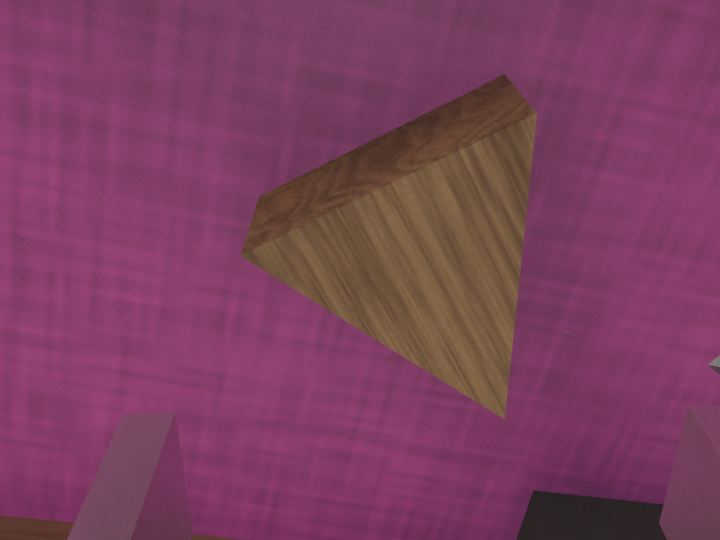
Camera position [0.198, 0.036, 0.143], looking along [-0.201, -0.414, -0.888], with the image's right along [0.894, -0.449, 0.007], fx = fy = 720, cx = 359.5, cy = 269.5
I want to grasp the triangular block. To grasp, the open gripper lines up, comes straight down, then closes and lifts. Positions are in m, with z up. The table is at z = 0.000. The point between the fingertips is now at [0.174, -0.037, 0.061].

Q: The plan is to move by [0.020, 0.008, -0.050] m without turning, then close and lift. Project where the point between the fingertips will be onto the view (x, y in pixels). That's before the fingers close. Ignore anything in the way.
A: [481, 231]

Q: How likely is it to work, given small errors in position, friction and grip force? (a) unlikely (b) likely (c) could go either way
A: a

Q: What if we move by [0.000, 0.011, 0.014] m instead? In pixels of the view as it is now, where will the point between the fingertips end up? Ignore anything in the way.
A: [402, 485]

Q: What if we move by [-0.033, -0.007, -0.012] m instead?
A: [268, 512]

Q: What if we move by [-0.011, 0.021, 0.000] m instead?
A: [296, 390]

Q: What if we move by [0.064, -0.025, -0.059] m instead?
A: [717, 256]
